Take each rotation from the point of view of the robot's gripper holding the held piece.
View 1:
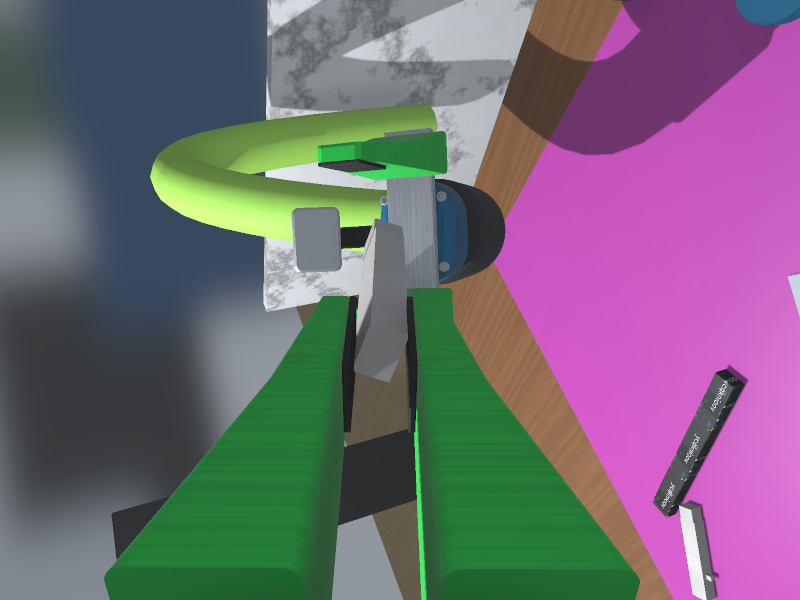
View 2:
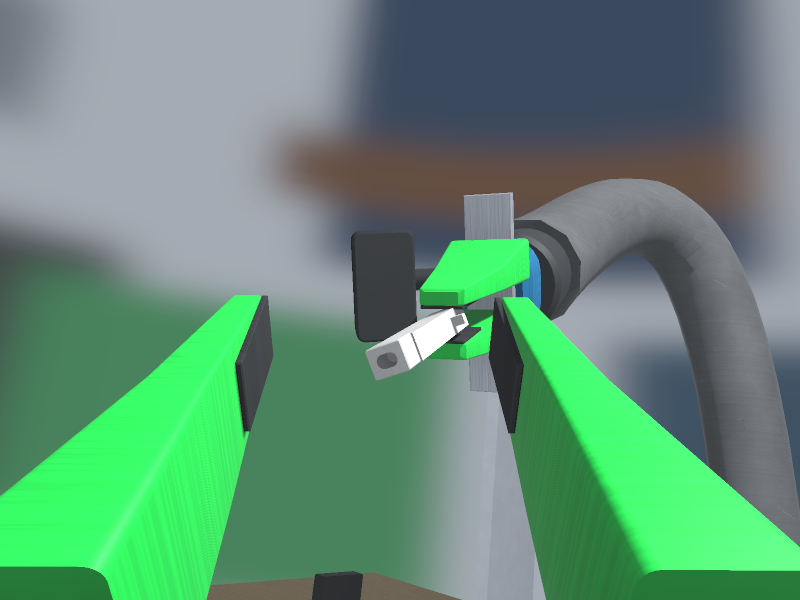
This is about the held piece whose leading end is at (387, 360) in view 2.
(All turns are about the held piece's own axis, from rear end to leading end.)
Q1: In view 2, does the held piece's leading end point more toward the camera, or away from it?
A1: toward
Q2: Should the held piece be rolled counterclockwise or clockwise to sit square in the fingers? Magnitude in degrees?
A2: counterclockwise, 19°
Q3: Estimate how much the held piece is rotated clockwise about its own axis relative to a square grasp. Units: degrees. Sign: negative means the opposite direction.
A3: 19
